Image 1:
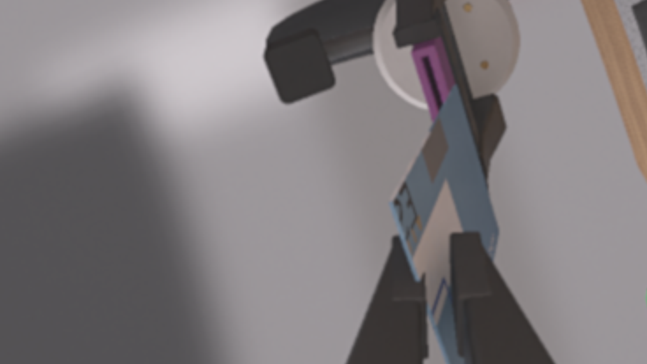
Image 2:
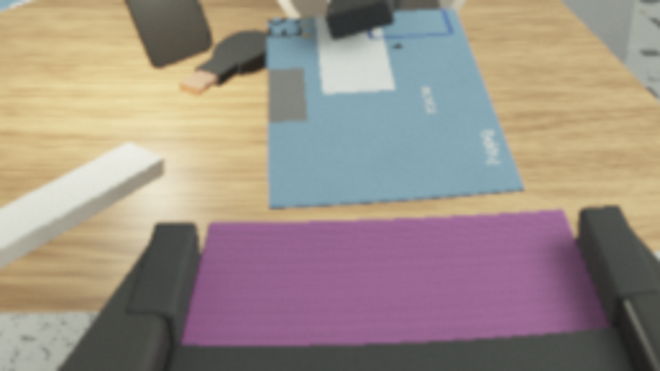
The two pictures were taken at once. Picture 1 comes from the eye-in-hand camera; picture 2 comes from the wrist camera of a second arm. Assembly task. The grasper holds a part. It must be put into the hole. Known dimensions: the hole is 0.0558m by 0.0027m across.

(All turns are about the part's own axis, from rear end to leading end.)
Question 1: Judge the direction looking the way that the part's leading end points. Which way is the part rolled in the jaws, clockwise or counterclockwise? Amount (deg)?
15° counterclockwise

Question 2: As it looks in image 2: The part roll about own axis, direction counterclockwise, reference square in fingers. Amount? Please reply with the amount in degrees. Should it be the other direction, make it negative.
-15

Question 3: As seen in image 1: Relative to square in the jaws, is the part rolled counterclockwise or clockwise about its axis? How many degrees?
15° counterclockwise

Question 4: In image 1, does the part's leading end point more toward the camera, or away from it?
Away
